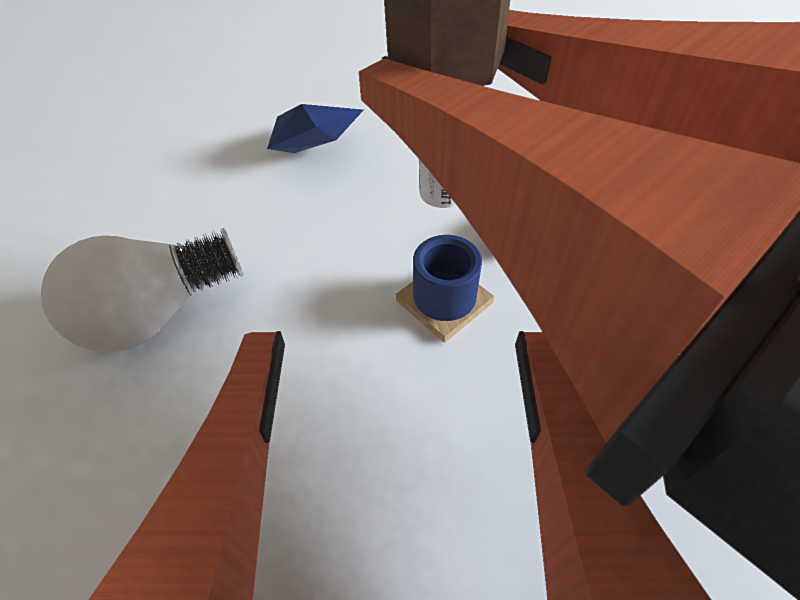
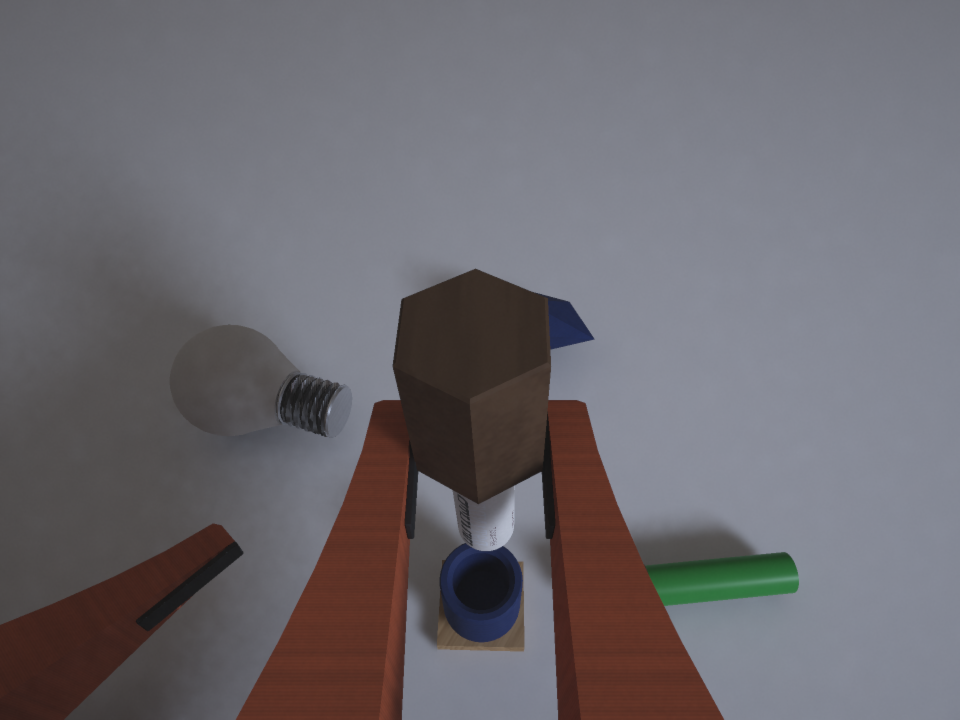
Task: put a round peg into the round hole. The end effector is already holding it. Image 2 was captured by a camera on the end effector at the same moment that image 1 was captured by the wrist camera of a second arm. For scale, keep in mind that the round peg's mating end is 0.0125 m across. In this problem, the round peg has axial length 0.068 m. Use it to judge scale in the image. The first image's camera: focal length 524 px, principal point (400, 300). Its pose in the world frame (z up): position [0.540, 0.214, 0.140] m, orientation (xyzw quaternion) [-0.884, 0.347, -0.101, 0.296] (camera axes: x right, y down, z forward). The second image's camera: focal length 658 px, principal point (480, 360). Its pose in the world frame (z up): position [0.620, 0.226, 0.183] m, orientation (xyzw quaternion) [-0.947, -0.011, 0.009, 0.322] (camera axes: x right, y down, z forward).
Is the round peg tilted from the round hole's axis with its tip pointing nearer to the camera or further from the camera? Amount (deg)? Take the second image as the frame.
0°
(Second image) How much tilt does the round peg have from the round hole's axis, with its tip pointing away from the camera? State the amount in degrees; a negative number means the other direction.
0
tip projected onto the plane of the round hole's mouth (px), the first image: (439, 248)
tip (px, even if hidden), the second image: (486, 525)
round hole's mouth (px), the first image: (447, 258)
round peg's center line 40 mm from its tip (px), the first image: (447, 49)
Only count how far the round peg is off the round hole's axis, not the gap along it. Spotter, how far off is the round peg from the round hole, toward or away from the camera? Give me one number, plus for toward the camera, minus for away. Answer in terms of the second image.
-4.4 mm
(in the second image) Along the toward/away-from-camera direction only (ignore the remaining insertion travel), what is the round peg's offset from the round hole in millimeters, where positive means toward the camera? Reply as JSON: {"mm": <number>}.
{"mm": -4.4}
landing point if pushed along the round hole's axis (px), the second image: (486, 561)
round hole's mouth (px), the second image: (481, 579)
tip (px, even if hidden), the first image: (442, 193)
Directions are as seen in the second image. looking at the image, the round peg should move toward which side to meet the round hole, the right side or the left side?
the left side
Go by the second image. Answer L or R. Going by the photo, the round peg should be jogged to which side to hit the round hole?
L
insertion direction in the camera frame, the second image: [0.01, 0.61, 0.79]
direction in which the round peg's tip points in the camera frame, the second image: [0.04, 0.61, 0.79]
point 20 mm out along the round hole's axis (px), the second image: (480, 547)
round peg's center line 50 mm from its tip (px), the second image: (477, 400)
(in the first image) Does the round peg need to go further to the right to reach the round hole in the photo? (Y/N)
Y
